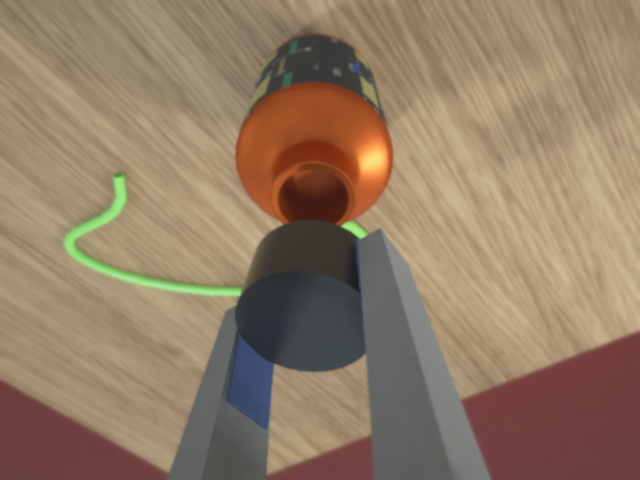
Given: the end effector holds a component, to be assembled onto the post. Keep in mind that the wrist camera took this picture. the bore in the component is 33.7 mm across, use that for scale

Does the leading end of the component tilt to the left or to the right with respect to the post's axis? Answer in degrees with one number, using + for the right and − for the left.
6
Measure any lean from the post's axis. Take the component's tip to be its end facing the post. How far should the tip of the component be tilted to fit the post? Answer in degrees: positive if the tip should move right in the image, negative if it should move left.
-6°
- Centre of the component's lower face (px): (314, 271)
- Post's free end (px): (313, 201)
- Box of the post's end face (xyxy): [271, 163, 354, 234]
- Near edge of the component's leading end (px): (315, 219)
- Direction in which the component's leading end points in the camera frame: [0.10, -0.59, 0.80]
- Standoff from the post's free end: 38 mm
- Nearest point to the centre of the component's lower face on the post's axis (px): (311, 268)
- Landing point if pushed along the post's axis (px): (315, 204)
